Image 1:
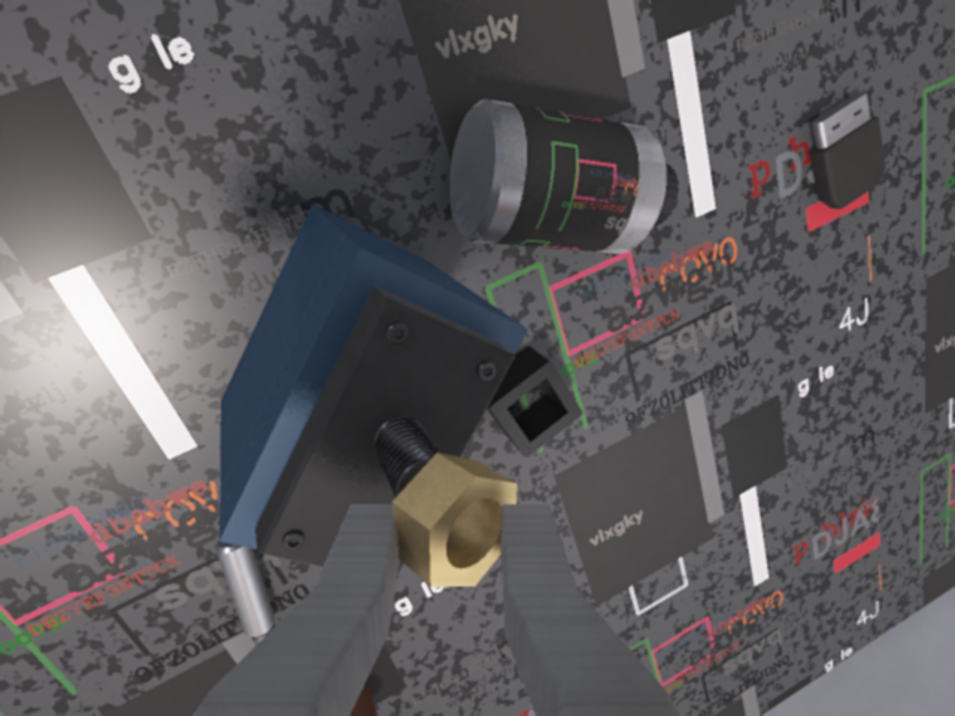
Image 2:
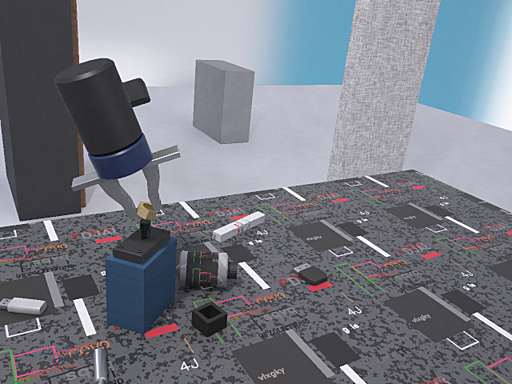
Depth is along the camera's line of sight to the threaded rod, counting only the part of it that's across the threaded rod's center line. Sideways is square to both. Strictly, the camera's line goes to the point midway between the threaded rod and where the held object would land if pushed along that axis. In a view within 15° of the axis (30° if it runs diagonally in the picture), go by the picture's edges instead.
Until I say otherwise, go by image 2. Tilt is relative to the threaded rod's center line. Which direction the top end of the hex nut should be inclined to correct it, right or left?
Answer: It should be inclined to the left.
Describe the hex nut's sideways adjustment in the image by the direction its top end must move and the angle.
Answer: Left, 22°
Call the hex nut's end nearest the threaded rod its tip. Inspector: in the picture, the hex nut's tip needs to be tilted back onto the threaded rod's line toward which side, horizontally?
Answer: Right
